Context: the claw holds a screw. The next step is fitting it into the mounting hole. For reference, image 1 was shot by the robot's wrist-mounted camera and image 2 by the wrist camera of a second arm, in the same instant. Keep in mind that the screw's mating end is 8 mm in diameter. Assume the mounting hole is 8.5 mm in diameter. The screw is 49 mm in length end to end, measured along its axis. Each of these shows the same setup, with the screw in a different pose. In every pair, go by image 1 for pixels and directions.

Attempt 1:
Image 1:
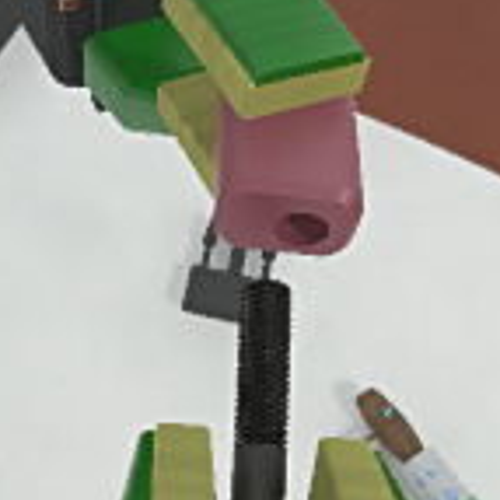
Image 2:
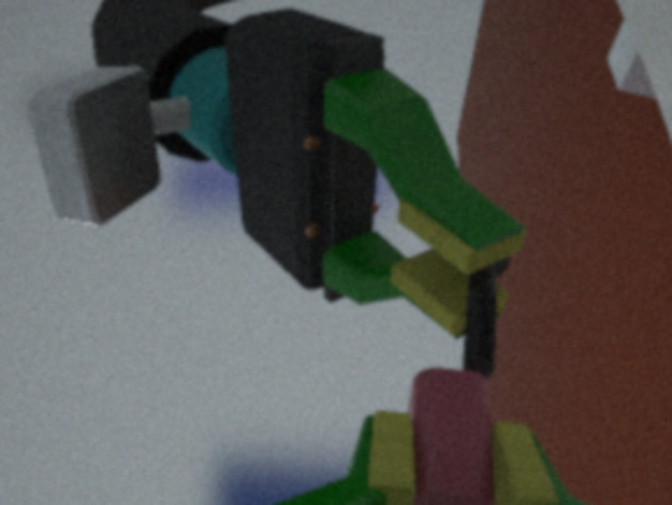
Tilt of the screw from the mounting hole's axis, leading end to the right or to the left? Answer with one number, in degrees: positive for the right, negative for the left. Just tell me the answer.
1
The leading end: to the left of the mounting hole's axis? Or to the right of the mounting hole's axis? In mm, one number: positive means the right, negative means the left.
-5
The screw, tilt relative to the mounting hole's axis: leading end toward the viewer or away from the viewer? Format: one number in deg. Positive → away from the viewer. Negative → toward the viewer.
-5
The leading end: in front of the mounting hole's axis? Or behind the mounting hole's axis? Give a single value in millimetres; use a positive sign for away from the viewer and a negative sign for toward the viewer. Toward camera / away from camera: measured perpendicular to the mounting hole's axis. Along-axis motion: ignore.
6

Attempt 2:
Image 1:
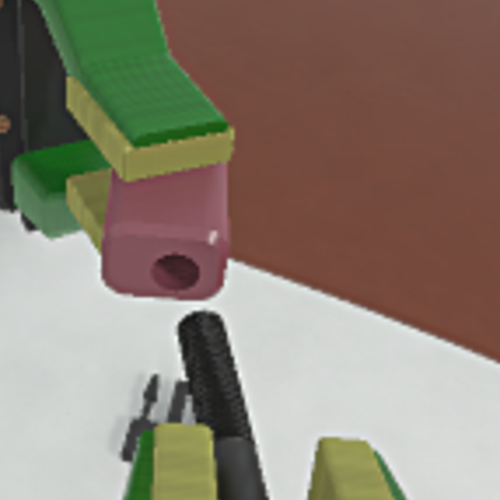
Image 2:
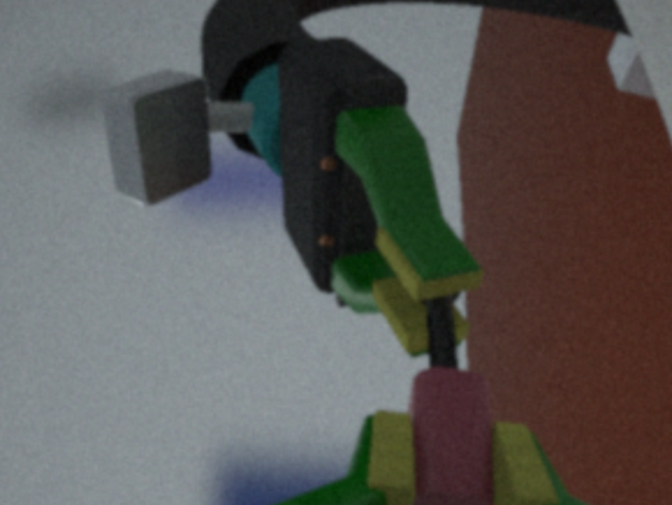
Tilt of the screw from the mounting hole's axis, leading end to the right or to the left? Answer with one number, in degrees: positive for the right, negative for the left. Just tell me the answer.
-11
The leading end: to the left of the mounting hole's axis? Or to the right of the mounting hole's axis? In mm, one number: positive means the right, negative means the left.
4

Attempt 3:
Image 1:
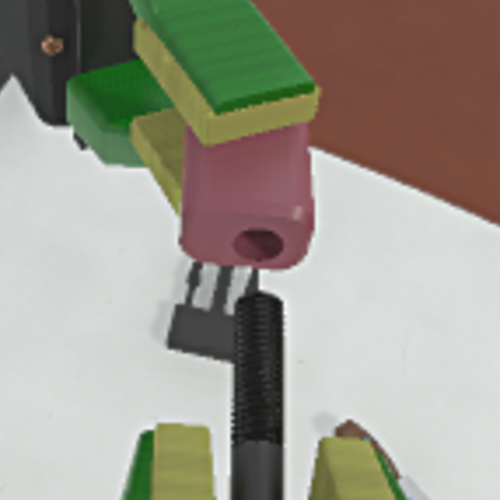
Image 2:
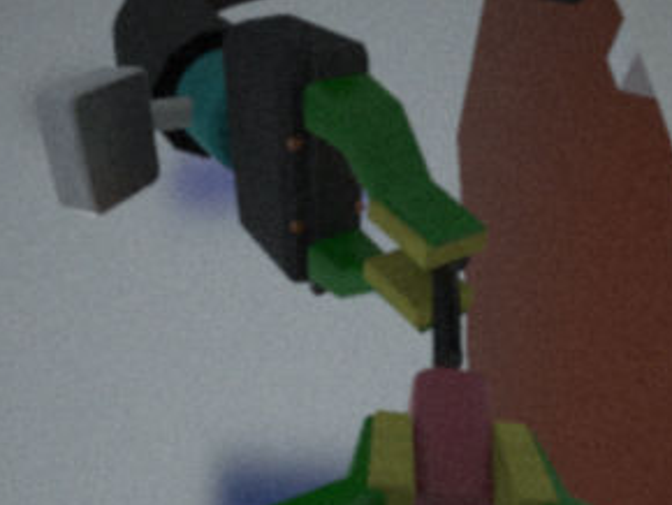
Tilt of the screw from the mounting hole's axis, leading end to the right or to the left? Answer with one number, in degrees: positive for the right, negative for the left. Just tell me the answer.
0
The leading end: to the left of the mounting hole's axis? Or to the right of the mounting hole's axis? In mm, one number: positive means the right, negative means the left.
0
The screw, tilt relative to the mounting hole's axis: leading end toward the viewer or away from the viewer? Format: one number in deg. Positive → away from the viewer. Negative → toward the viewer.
0
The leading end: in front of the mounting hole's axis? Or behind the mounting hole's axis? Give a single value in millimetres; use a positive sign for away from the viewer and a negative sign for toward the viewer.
0

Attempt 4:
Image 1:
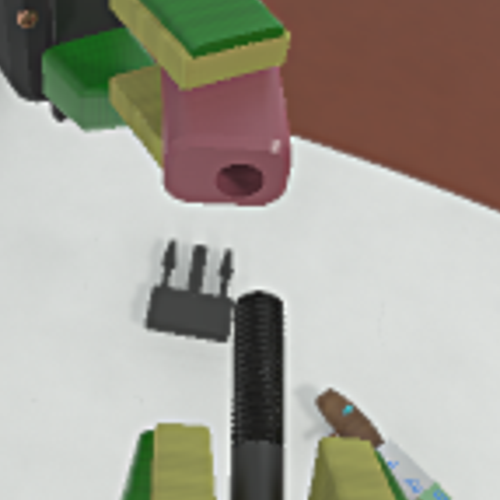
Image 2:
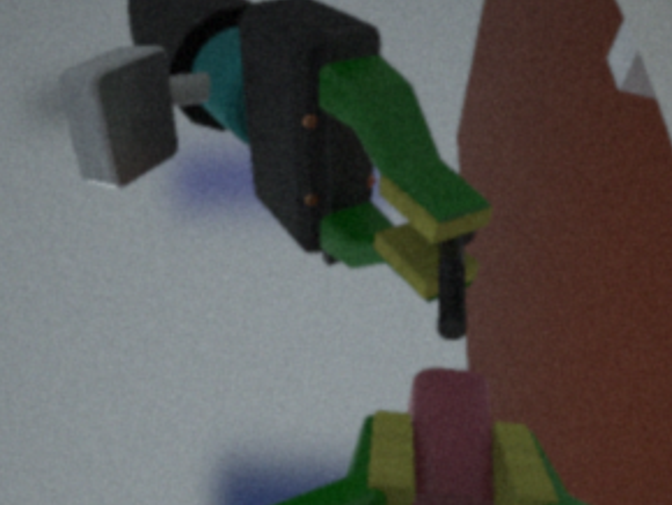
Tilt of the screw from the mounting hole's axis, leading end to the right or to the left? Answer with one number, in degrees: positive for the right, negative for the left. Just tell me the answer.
3
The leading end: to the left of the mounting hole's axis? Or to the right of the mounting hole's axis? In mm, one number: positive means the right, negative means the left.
1
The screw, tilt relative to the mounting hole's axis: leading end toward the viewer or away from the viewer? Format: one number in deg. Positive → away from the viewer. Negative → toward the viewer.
0
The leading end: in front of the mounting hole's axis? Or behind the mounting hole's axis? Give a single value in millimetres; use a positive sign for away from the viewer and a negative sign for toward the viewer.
2
